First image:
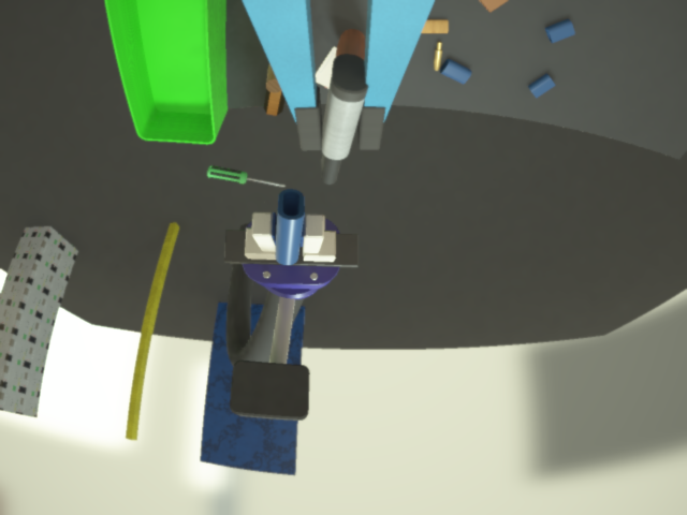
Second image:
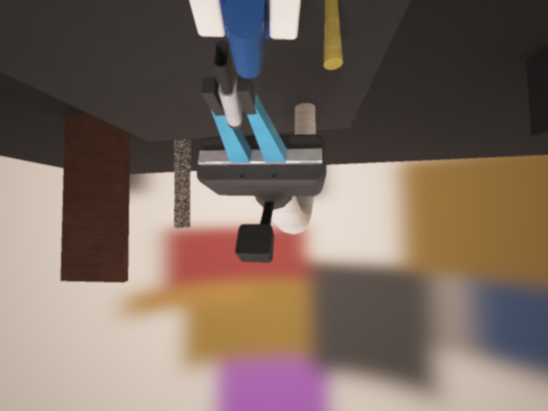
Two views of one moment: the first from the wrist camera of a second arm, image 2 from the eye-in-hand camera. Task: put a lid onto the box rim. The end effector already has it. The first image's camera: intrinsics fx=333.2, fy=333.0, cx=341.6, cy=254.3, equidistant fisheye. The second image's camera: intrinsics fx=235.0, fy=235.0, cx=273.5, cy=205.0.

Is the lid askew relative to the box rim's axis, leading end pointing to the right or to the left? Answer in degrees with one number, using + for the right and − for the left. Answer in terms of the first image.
+1
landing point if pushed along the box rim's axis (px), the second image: (251, 75)
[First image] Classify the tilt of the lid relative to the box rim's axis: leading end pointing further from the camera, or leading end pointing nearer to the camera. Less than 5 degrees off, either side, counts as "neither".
further
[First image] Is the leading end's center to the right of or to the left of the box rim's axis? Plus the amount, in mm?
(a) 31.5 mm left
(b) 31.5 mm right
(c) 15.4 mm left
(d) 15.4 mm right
c
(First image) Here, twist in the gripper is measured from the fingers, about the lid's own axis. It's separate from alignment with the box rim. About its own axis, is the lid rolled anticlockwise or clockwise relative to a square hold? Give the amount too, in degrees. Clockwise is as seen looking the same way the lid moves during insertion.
clockwise, 3 degrees
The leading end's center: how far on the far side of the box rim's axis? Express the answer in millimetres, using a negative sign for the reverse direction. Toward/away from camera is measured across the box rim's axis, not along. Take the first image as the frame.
-12.9
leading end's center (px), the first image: (291, 203)
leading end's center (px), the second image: (249, 53)
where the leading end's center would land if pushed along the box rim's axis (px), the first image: (291, 189)
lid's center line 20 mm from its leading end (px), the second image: (246, 27)
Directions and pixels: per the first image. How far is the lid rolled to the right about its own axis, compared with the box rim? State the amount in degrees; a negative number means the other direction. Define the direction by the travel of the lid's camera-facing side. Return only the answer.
+1
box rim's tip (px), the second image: (221, 54)
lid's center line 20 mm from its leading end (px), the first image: (288, 232)
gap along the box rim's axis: 13.3 mm
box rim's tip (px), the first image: (329, 169)
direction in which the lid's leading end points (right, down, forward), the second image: [-0.06, -0.15, 0.99]
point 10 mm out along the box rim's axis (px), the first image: (326, 180)
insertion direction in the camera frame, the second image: [-0.03, 0.21, 0.98]
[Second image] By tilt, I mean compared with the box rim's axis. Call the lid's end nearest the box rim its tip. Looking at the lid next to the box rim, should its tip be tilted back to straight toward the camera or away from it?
Its tip should be tilted back toward the camera.
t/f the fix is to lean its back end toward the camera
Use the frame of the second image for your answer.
false
